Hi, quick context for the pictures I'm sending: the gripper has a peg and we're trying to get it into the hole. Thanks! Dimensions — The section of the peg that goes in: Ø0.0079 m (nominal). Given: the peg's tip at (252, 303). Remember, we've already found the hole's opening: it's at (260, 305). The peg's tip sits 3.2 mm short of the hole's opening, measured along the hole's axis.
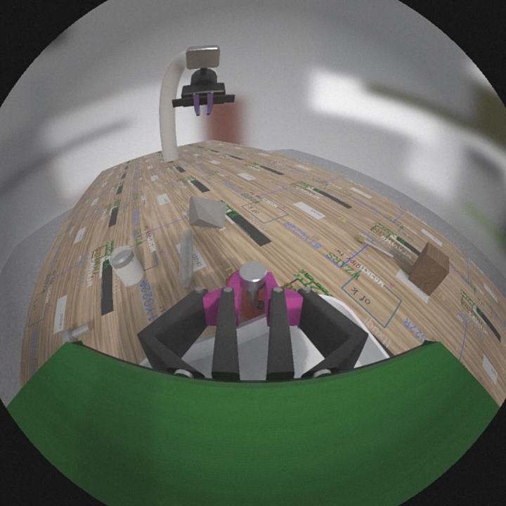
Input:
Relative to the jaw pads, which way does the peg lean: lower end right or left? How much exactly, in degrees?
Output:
0 degrees
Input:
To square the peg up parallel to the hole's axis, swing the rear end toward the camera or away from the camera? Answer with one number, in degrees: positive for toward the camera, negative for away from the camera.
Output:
0
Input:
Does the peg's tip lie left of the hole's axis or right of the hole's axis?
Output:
left
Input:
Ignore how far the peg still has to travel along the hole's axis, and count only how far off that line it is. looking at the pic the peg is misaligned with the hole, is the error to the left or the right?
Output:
to the left
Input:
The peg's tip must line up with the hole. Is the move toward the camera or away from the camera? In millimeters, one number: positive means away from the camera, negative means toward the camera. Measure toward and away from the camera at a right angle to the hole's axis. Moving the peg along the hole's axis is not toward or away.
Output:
+0.4
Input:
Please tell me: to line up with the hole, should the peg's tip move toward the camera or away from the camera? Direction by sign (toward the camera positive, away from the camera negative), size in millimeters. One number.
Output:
-0.4
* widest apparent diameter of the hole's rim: 11 px
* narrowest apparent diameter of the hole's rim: 9 px
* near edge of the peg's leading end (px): (252, 307)
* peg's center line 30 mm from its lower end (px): (252, 276)
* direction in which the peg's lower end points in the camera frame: [0.00, 0.74, 0.67]
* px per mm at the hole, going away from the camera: 1.1
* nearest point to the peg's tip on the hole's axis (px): (261, 302)
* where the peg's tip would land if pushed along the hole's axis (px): (252, 305)
